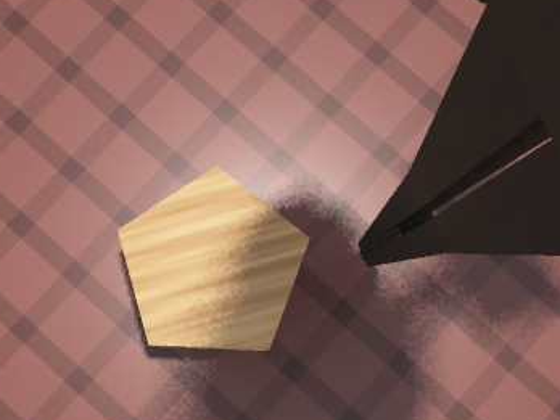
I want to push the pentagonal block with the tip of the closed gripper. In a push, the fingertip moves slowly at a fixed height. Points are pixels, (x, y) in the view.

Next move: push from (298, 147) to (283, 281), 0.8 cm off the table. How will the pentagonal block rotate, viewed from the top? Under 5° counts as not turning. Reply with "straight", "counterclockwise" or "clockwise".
clockwise
